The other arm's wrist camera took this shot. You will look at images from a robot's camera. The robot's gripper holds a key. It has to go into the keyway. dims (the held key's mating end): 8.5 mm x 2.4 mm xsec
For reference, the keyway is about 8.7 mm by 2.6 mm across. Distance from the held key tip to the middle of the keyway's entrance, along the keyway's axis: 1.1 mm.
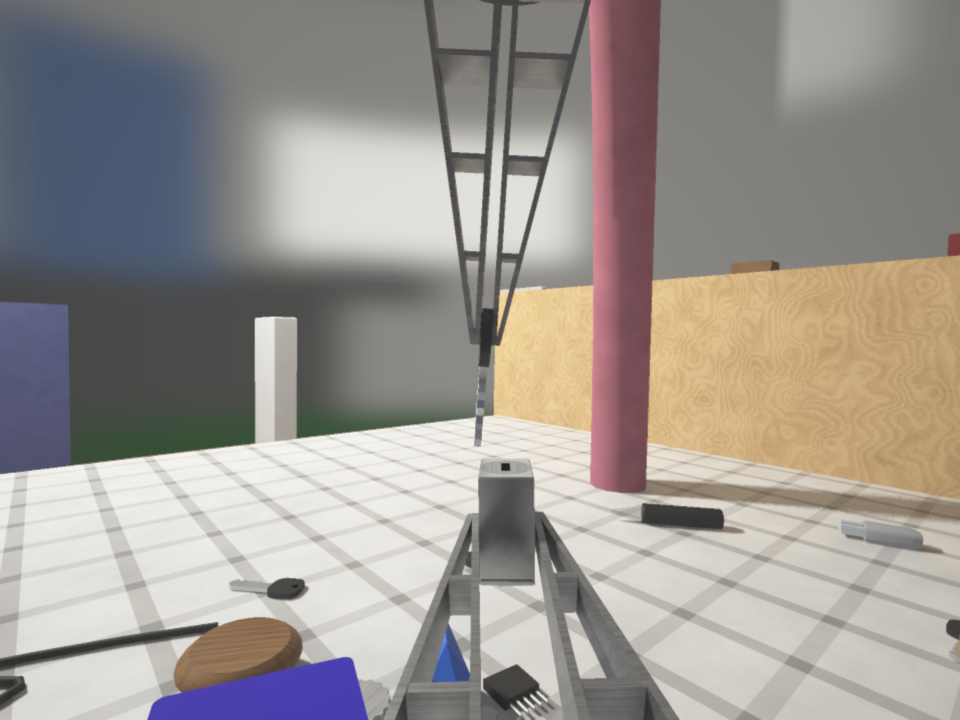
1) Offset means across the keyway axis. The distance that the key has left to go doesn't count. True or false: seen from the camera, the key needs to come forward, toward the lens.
True
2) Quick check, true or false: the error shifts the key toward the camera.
False
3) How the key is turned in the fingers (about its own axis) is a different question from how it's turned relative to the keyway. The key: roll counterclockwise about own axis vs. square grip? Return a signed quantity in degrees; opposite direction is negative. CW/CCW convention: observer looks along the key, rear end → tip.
+2.9
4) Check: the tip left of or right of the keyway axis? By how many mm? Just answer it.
Left, 9 mm
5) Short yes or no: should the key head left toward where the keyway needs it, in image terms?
No
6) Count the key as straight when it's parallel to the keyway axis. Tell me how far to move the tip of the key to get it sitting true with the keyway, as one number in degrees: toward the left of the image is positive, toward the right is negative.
-5.1°
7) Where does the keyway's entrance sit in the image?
[505, 467]
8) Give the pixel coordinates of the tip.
[477, 445]
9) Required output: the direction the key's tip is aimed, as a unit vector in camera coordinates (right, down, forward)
[-0.08, 1.00, 0.05]
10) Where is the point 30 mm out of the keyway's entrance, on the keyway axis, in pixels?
[504, 360]
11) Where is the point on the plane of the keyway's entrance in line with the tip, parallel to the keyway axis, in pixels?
[477, 449]
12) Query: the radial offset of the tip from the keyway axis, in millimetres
24 mm
